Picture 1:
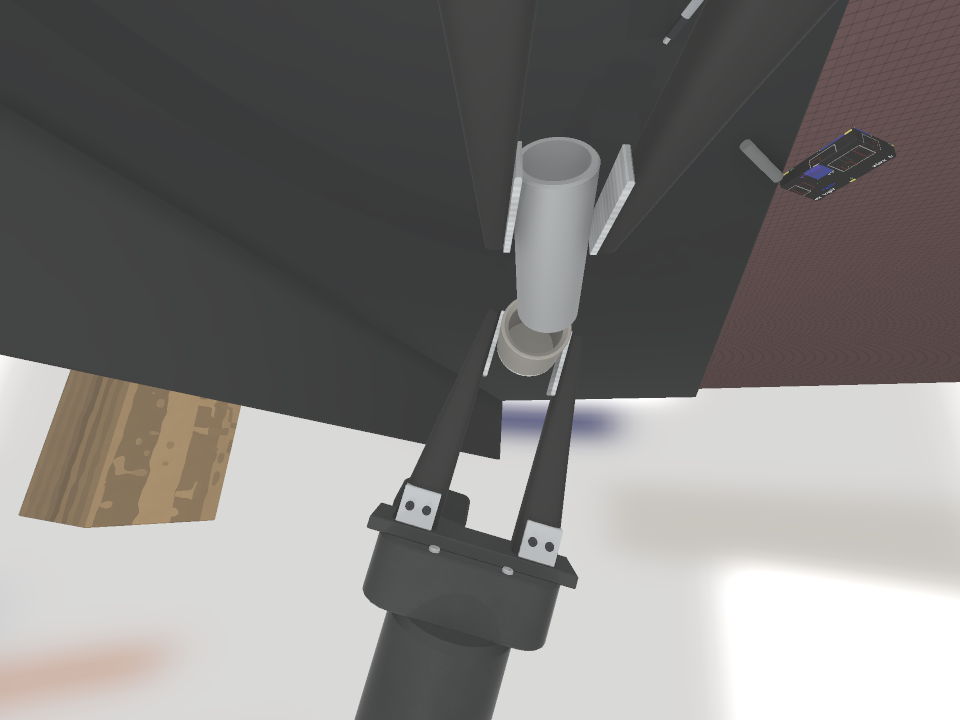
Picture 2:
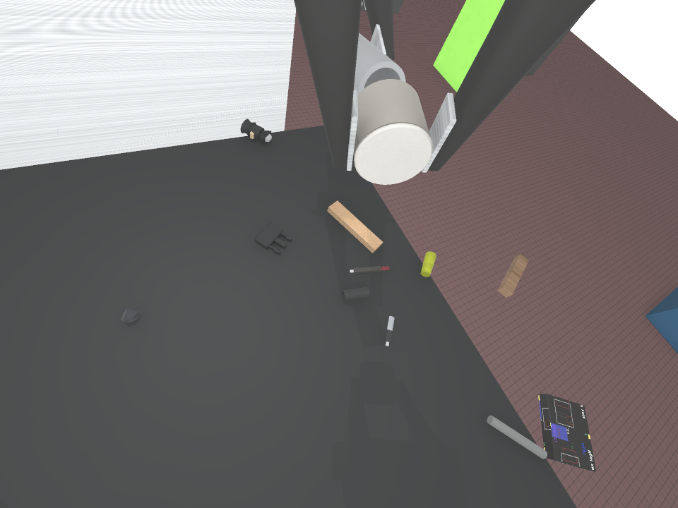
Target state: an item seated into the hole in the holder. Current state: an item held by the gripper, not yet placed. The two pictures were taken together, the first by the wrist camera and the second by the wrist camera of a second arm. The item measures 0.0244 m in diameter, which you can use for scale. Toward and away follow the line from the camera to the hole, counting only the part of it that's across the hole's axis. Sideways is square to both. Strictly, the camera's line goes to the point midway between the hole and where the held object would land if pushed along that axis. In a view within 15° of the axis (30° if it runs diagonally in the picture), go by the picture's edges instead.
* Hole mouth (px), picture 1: [536, 325]
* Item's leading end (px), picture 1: [547, 308]
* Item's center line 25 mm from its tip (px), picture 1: [549, 264]
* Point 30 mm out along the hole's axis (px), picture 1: [549, 296]
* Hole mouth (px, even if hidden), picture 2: [384, 113]
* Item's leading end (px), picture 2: [382, 90]
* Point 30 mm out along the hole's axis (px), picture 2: [376, 75]
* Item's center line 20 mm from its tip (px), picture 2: [369, 76]
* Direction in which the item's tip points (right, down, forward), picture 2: [0.25, 0.73, -0.63]
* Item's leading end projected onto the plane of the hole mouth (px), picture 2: [387, 114]
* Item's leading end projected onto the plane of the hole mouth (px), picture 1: [540, 325]
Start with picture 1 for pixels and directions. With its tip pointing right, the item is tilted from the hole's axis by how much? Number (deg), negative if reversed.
13
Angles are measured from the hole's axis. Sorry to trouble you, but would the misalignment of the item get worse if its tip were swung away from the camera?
No
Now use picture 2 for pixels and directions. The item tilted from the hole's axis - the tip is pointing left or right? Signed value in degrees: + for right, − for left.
15
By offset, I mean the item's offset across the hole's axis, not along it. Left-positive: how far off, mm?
-1 mm
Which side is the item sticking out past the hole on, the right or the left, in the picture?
right
